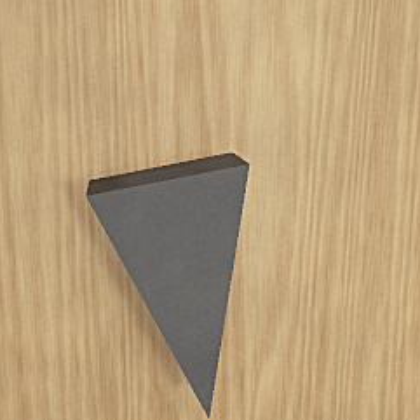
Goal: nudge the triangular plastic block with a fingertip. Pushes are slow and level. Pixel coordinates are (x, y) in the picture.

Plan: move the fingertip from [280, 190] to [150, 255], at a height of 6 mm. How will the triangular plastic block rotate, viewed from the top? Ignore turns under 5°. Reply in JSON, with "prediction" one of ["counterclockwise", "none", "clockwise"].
{"prediction": "counterclockwise"}
